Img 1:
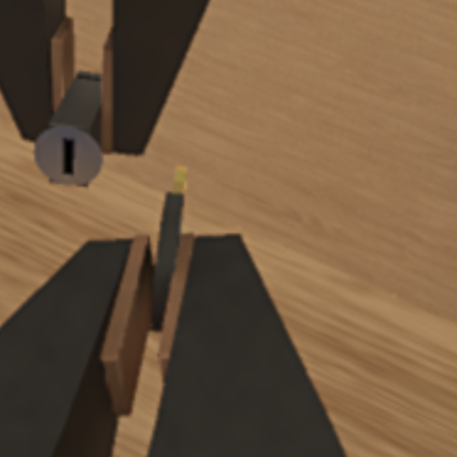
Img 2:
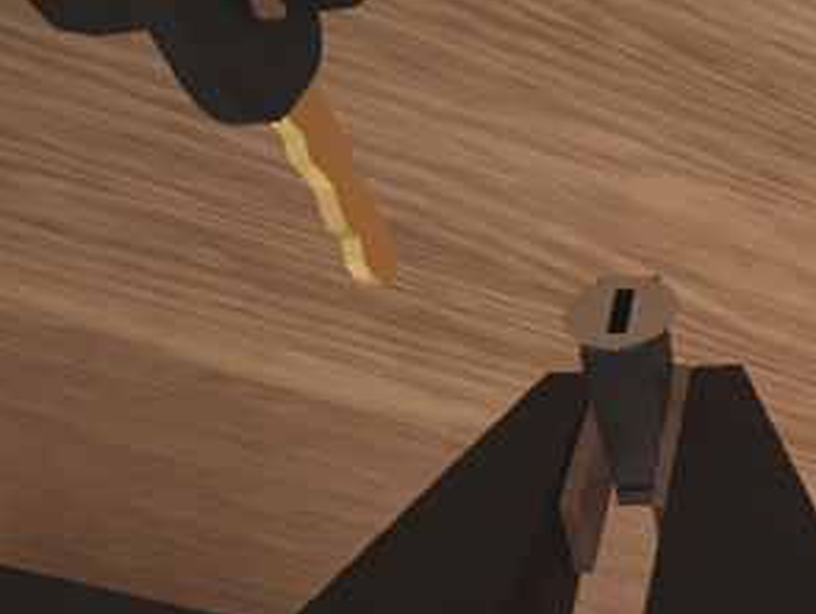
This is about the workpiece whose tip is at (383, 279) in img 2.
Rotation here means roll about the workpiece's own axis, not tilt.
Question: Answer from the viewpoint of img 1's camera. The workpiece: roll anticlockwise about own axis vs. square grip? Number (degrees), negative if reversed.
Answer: -10.8
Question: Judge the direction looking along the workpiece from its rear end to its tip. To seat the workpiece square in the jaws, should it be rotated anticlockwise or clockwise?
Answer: Anticlockwise
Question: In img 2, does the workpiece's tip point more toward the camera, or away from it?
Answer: Away
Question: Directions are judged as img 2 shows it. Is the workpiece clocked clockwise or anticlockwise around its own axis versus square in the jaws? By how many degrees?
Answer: 10.8° clockwise
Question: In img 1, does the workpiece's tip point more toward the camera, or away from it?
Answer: Away
